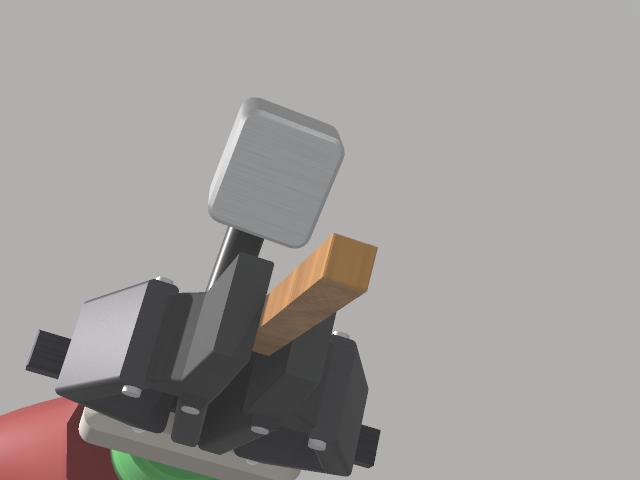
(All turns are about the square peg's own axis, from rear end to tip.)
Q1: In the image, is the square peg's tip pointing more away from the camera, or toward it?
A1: Toward
